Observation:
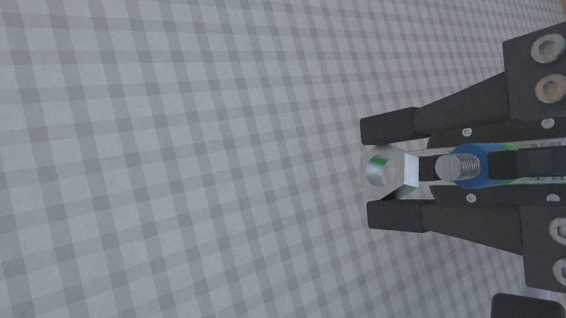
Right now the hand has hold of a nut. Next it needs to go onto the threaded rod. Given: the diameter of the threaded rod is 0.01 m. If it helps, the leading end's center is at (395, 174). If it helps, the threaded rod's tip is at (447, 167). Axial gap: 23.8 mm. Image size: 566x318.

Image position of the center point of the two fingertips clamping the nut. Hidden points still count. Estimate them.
(372, 172)
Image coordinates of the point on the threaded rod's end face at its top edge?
(446, 154)
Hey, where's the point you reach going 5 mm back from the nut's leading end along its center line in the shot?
(387, 171)
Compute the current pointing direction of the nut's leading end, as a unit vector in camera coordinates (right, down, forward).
[0.75, 0.16, 0.64]
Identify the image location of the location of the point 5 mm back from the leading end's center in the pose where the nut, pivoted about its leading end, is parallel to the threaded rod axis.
(386, 174)
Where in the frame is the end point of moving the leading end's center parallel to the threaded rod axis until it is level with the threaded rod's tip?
(435, 170)
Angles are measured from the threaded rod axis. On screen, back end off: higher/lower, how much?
Higher, 11°
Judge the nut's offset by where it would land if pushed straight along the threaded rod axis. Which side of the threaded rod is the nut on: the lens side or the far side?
the far side
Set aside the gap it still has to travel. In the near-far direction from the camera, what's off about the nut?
It's too far from the camera.
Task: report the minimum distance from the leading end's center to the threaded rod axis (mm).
4.7 mm
